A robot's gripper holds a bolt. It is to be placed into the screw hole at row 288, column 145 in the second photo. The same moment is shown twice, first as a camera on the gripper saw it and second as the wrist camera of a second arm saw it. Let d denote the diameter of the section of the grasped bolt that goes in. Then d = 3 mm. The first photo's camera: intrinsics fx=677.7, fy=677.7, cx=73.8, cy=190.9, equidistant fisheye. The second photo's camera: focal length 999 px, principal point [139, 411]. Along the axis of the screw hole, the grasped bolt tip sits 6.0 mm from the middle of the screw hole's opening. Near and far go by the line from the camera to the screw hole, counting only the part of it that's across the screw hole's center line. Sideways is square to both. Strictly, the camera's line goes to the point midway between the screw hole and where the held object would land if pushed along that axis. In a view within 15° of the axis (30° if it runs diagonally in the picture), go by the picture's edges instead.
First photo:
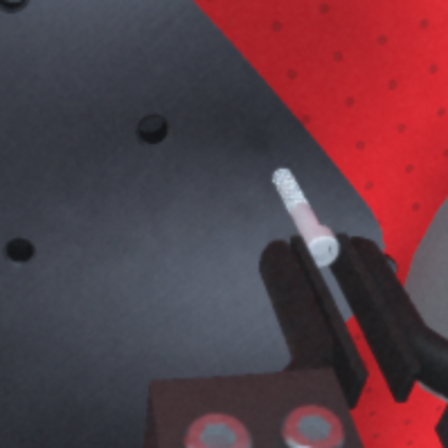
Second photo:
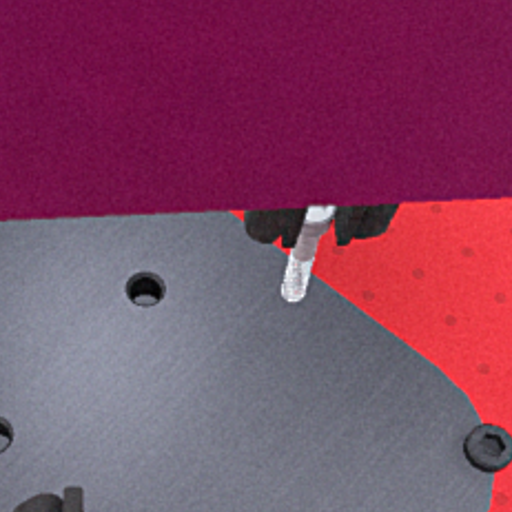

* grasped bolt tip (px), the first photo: [282, 176]
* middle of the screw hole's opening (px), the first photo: [154, 131]
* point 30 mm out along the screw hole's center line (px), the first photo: [188, 228]
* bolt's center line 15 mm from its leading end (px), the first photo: [309, 229]
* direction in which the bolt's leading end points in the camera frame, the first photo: [0.02, -0.47, 0.88]
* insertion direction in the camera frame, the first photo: [-0.02, -0.43, 0.90]
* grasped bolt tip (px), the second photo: [292, 292]
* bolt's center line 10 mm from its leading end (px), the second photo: [302, 254]
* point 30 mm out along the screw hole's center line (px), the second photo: [150, 150]
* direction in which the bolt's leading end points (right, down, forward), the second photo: [0.02, 0.35, 0.93]
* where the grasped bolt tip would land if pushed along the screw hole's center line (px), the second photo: [286, 314]
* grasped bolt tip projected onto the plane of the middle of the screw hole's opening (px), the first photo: [270, 161]
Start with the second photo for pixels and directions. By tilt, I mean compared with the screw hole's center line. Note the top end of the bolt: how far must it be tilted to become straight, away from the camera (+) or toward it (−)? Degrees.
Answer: 3°
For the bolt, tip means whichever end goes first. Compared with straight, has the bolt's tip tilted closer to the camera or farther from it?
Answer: Farther from the camera.
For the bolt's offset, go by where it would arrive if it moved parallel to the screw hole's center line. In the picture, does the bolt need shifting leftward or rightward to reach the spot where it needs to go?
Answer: It needs shifting leftward.
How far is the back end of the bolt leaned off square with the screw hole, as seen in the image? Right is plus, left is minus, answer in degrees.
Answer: -2°
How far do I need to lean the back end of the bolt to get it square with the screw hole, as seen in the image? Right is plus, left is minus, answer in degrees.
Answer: 2°
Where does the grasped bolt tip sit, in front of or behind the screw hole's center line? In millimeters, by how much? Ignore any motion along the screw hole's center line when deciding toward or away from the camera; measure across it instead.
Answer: in front, 1 mm
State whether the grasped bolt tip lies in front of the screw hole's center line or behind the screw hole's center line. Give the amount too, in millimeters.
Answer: in front, 1 mm
